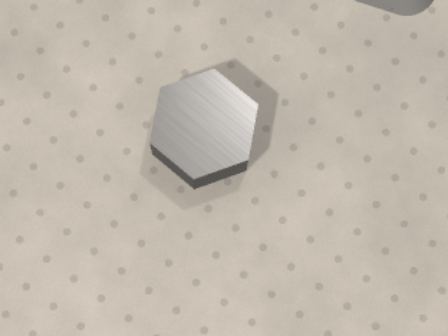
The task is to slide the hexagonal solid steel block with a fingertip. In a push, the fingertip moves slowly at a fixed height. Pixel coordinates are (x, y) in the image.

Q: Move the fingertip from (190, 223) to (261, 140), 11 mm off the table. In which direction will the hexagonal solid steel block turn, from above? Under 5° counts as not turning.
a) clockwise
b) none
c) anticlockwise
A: c
